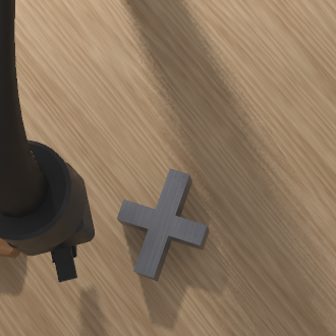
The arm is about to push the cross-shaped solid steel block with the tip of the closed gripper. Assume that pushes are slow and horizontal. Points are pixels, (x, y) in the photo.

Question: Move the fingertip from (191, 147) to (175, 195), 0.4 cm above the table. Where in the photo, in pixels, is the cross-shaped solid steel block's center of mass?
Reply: (163, 225)

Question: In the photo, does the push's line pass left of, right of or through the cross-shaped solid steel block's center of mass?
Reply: Through it

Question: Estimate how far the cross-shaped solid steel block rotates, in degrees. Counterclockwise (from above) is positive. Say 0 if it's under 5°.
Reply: 0
